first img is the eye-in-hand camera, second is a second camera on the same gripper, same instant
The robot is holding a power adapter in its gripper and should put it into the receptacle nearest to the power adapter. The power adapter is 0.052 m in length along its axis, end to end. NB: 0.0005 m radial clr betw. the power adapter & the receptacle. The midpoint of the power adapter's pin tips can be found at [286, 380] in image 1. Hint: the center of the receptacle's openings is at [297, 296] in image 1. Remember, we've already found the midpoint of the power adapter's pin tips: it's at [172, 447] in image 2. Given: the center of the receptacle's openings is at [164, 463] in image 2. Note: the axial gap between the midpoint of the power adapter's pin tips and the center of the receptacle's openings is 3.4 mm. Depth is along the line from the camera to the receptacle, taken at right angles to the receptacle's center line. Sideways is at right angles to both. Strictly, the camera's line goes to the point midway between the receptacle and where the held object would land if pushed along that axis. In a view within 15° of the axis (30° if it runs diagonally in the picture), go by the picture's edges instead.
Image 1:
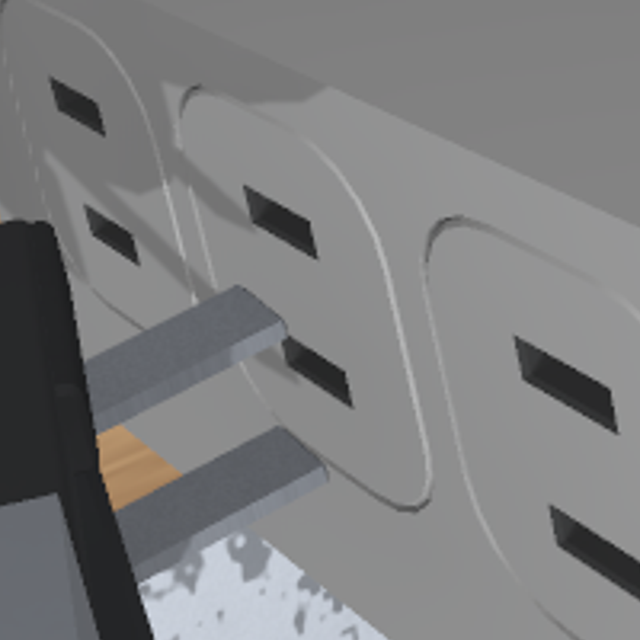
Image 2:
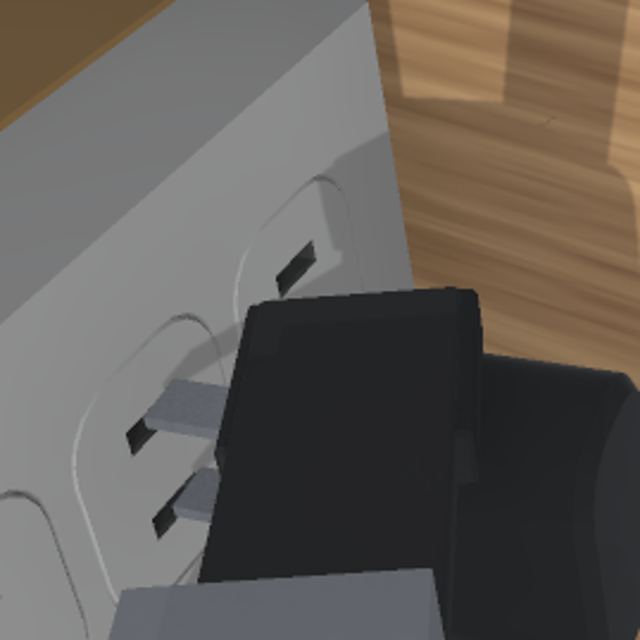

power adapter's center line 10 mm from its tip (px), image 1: [169, 441]
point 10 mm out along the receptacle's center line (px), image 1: [187, 357]
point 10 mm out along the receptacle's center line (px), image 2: [239, 486]
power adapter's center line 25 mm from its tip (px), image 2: [380, 484]
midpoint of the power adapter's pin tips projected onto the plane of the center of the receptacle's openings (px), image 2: [147, 439]
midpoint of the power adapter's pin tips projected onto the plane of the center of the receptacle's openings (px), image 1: [323, 359]
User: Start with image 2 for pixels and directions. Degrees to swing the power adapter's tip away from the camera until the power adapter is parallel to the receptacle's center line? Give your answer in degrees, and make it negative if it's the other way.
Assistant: 2
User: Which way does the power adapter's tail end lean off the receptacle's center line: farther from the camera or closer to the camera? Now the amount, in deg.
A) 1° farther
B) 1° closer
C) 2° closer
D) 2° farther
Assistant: D
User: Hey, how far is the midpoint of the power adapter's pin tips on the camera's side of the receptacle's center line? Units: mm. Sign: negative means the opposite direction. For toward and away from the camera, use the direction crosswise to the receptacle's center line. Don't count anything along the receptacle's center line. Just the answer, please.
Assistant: 4.7
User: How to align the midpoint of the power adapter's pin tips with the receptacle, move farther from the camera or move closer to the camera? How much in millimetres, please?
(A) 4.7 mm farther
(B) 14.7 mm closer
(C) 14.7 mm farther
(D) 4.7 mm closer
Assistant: A
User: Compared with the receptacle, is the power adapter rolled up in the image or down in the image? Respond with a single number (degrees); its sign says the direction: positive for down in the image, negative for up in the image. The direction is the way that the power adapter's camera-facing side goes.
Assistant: 0
